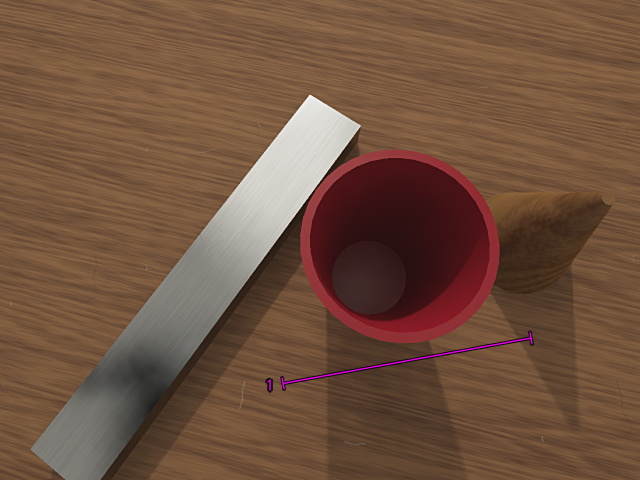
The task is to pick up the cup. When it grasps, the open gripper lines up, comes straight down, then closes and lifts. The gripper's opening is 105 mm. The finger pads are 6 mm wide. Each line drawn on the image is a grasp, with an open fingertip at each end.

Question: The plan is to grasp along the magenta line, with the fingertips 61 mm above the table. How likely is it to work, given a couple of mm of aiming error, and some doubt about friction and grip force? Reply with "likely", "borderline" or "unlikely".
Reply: unlikely
